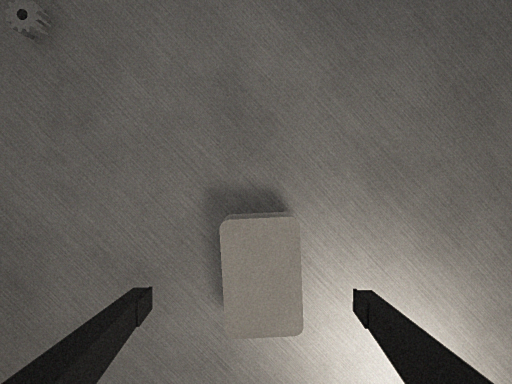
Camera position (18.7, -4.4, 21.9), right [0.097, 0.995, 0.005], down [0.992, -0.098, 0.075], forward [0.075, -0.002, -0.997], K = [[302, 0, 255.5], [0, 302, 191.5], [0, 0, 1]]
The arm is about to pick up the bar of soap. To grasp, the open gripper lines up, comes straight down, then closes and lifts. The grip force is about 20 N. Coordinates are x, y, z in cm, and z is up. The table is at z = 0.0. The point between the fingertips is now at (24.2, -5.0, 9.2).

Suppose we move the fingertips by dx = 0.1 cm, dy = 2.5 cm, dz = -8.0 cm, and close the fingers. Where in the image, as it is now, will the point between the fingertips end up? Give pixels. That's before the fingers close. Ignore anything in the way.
(289, 246)

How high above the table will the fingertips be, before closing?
1.3 cm

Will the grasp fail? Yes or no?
Yes

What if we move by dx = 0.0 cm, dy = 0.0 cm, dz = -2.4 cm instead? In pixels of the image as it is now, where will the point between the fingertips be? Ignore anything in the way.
(253, 278)

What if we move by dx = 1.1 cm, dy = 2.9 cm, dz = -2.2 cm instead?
(312, 295)
